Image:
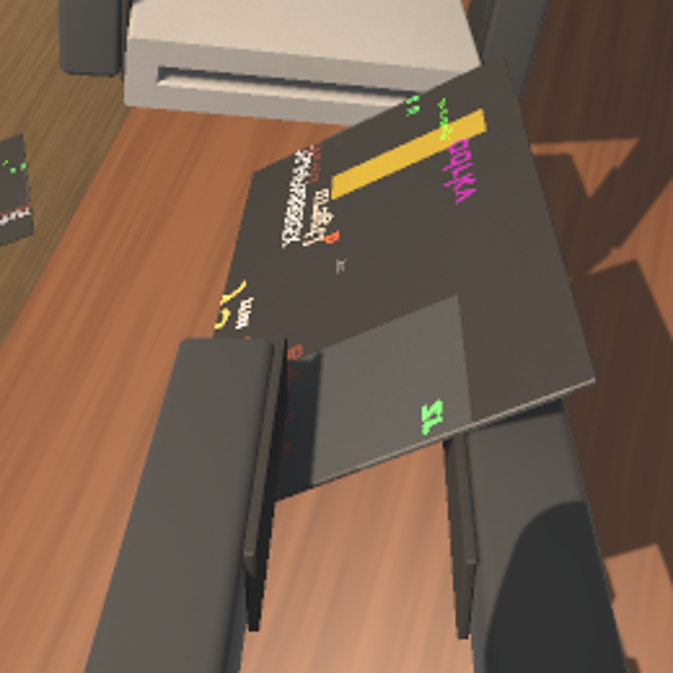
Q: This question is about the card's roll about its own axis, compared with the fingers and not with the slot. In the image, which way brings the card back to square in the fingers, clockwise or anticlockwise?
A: clockwise
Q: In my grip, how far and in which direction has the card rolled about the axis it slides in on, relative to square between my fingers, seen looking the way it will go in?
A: 29° counterclockwise
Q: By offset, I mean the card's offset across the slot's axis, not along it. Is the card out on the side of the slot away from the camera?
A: Yes
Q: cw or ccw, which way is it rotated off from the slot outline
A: ccw
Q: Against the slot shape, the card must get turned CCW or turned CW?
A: CW
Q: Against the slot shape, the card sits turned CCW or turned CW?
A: CCW
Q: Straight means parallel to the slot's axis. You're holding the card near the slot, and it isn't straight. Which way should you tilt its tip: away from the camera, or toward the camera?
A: toward
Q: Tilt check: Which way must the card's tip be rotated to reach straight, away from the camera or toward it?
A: The tip must be rotated 16° toward the camera.
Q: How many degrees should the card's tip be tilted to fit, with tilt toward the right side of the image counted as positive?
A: -6°
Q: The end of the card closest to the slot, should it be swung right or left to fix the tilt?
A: It should be swung left.
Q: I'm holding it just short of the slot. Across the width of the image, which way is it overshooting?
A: To the right.
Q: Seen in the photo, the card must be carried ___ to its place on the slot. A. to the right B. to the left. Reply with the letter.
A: B
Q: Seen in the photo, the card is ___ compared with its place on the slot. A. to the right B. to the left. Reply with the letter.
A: A
